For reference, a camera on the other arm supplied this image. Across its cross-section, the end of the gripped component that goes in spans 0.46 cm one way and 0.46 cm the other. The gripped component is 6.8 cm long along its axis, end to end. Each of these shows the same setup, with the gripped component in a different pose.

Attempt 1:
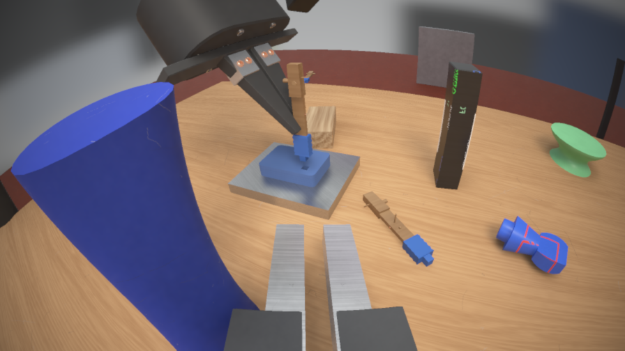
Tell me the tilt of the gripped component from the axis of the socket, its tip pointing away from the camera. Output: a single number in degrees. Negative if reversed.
0

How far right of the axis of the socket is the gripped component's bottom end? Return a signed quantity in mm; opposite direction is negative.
0.0

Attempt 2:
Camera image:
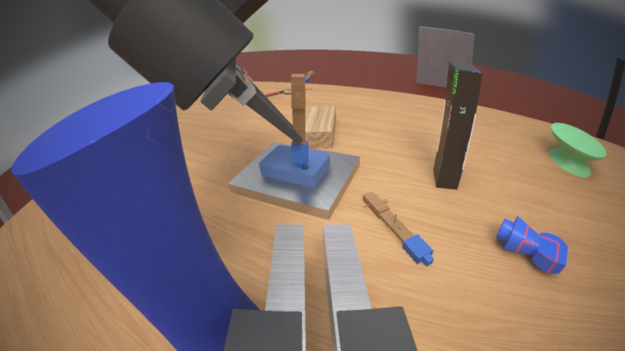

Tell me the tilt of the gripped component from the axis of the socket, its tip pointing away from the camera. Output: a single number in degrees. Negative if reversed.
5

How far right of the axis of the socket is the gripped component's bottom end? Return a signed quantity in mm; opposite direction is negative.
-3.4

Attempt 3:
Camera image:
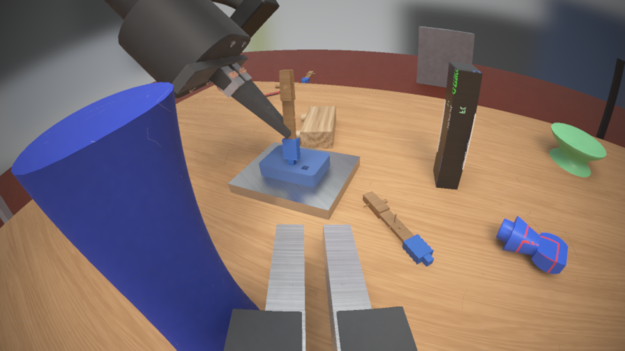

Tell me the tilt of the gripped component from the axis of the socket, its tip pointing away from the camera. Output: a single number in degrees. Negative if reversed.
-10

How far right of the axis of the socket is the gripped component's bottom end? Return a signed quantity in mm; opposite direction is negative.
-8.9
